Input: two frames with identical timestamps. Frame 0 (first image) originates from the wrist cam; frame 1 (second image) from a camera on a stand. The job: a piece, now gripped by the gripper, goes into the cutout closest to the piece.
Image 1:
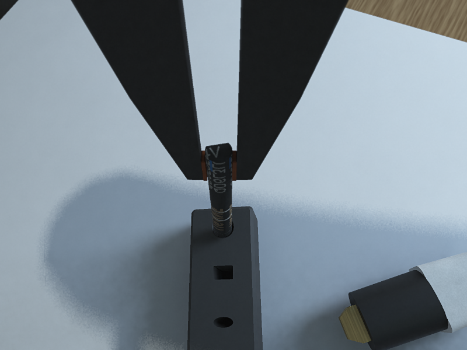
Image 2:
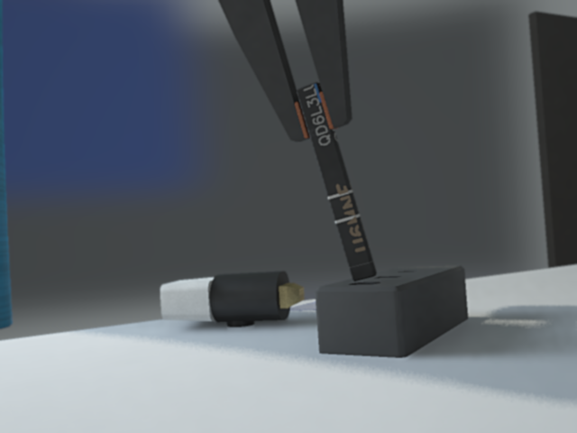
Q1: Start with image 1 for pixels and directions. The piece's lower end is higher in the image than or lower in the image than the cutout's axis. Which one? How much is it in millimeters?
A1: Lower, 2 mm

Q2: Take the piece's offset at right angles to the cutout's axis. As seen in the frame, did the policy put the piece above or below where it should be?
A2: Below
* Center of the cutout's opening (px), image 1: (222, 227)
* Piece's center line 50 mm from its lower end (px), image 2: (333, 172)
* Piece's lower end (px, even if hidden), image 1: (222, 229)

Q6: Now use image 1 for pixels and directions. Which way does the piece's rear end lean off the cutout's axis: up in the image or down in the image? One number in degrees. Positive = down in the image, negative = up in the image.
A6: -8

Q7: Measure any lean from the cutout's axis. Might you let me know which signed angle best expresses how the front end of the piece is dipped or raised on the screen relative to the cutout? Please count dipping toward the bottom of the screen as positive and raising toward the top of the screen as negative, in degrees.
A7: +8°

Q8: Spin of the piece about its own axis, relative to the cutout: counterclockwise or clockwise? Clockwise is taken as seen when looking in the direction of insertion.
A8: Counterclockwise
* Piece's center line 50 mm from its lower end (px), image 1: (220, 194)
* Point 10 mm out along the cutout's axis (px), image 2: (363, 261)
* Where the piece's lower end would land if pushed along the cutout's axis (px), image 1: (223, 229)
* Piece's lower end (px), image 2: (365, 278)
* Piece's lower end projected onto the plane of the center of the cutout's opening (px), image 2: (365, 283)
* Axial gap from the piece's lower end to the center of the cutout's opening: 2 mm
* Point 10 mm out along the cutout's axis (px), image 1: (219, 223)

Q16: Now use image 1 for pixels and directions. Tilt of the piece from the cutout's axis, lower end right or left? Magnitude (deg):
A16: Left, 10°

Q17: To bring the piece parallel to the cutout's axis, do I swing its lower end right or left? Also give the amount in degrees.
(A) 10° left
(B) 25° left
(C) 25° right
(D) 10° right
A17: D
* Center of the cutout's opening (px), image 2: (364, 283)

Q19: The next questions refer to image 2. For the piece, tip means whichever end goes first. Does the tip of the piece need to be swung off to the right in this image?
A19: No.
